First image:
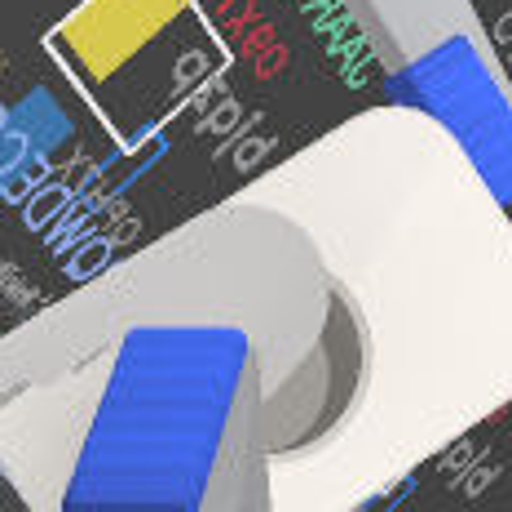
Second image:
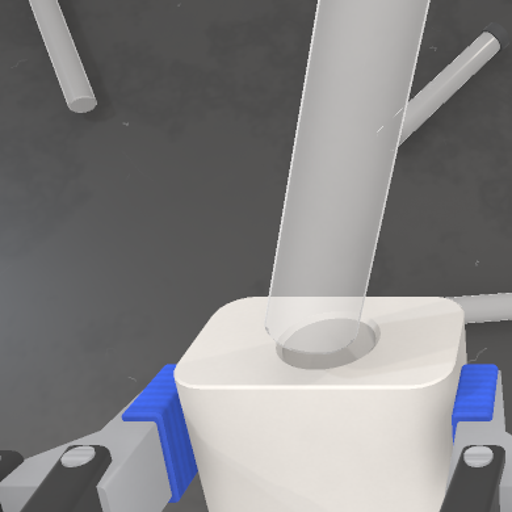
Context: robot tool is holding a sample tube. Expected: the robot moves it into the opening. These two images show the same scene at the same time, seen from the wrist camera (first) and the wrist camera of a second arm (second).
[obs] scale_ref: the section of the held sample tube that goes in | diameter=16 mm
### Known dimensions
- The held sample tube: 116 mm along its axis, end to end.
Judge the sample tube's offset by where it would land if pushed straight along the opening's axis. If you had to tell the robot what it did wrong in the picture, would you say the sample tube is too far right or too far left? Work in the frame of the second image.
I'd say it's too far left.

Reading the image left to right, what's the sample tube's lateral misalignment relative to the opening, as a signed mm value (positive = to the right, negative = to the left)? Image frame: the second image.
-2.9 mm

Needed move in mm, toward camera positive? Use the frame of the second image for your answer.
-5.5 mm

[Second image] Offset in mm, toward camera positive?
5.5 mm

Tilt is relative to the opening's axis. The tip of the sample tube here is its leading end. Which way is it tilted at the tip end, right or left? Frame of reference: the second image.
left

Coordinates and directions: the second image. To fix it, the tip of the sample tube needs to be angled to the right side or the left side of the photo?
It needs to be angled to the right side.
